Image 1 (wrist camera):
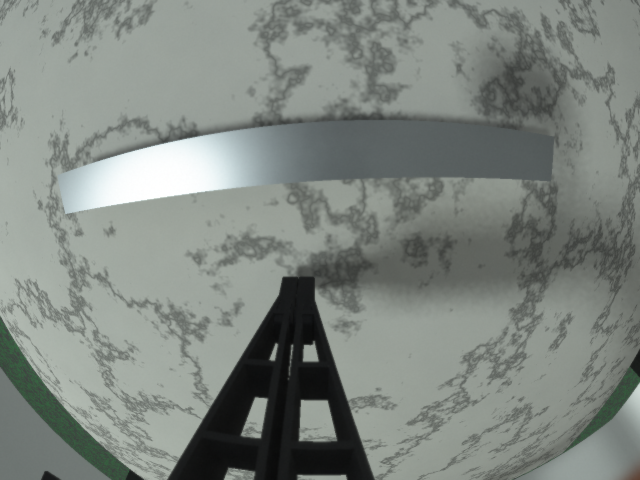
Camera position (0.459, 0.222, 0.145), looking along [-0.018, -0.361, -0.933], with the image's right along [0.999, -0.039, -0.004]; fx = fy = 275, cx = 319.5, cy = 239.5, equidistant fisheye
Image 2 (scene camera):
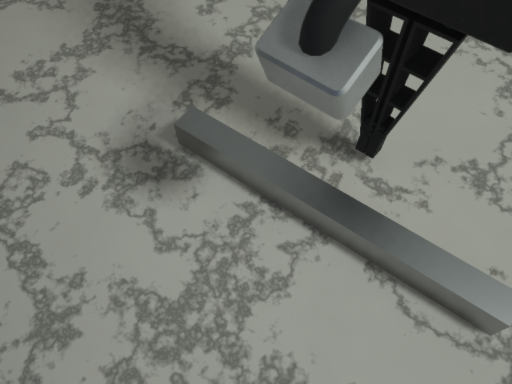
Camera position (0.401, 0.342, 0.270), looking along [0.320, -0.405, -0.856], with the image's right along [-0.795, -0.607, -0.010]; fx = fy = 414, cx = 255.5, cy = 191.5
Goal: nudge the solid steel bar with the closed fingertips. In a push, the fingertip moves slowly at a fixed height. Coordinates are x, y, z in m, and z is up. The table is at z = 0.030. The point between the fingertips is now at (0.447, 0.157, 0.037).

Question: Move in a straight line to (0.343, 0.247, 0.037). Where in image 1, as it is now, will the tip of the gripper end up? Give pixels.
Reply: (86, 124)

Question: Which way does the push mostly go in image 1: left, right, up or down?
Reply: left

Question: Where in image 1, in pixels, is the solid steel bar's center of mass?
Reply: (284, 152)

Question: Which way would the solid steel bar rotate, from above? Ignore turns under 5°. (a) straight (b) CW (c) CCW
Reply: b
